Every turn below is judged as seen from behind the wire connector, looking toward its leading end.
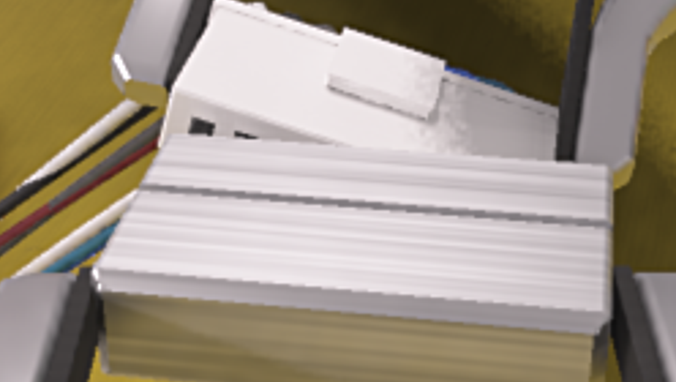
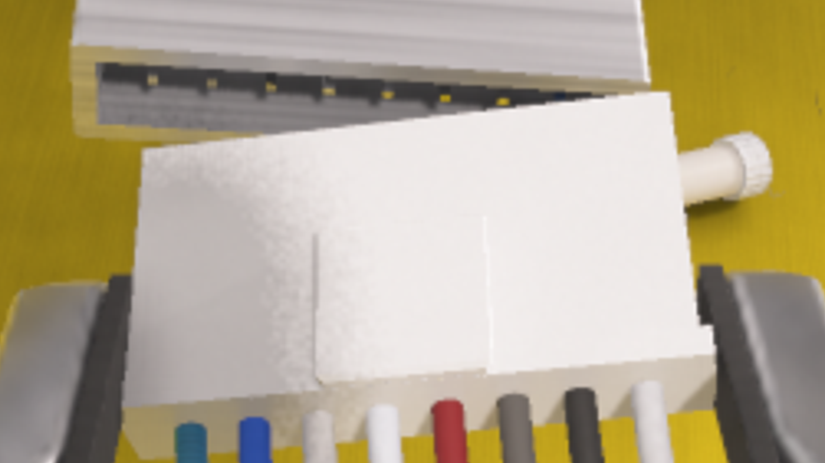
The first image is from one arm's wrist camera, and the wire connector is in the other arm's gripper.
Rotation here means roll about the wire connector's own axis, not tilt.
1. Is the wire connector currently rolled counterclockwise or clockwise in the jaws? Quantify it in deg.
Counterclockwise, 8°

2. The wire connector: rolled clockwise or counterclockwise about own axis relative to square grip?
Counterclockwise
